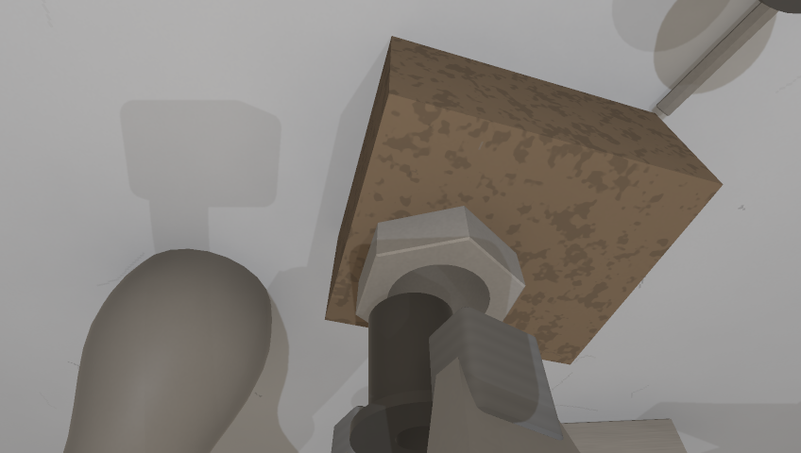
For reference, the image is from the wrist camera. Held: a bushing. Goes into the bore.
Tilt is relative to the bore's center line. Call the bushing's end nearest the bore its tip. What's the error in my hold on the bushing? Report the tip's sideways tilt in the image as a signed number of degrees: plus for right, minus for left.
-3°
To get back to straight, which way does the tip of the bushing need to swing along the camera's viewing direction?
Away from the camera
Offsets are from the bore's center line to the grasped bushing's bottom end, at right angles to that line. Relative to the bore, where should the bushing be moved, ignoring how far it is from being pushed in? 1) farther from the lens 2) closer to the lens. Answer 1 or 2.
2
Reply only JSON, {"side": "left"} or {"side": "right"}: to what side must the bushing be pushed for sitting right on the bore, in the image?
{"side": "right"}
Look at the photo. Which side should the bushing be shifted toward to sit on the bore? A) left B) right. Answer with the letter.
B
